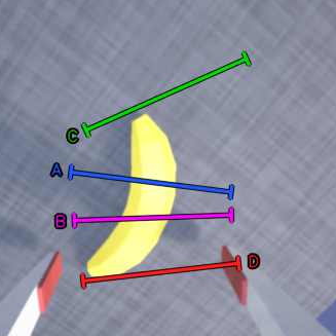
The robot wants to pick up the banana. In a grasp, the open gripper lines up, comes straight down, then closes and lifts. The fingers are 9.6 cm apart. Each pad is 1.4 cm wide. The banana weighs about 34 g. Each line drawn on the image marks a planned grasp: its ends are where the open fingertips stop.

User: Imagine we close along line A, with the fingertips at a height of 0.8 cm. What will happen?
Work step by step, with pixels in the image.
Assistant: Open fingertips: [70, 172] and [231, 192]
Way in: clear.
The fingers overlap it by 1.5 cm from their tips.
Width at the pads: 2.6 cm
Once gripped, the pads press on it head-on.
Weight: about 34 g
Center of mass: [139, 209], 1.6 cm horizontally from the middle of where it's gripped
The pads can hold that.
Answer: It's held firmly, and lifts cleanly.
